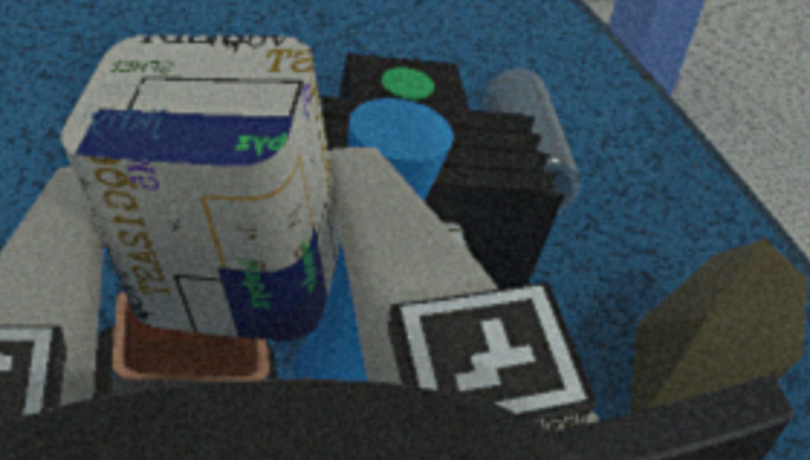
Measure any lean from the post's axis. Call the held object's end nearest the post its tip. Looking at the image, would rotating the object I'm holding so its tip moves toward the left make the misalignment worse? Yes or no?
No

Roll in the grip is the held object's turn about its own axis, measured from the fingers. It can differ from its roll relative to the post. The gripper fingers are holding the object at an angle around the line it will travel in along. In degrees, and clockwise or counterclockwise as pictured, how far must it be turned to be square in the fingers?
18 degrees, counterclockwise

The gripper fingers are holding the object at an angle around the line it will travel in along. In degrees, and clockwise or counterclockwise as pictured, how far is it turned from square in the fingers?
18 degrees, clockwise

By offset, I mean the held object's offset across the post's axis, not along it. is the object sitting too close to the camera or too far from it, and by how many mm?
too close to the camera, 1 mm

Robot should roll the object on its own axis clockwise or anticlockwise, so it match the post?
anticlockwise

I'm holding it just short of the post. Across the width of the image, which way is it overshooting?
To the right.

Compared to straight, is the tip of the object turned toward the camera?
No

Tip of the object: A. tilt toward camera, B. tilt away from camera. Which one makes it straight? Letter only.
A

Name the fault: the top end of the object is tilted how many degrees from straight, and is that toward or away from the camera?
8 degrees toward the camera
